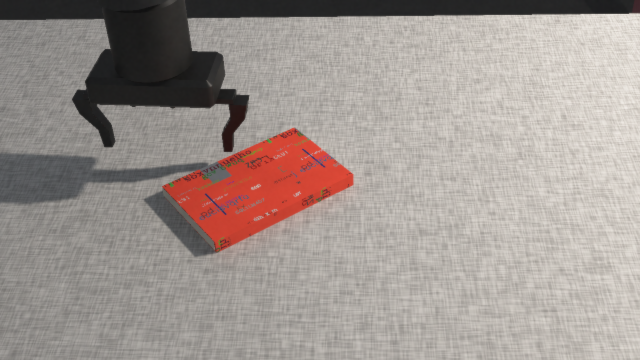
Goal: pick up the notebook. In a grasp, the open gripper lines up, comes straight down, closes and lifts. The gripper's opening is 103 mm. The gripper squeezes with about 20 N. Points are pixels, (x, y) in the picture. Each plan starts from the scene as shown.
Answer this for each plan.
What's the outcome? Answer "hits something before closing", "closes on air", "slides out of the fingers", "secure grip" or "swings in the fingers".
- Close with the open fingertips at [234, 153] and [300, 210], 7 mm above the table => secure grip
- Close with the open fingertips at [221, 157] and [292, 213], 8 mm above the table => secure grip
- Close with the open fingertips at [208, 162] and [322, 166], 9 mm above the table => hits something before closing
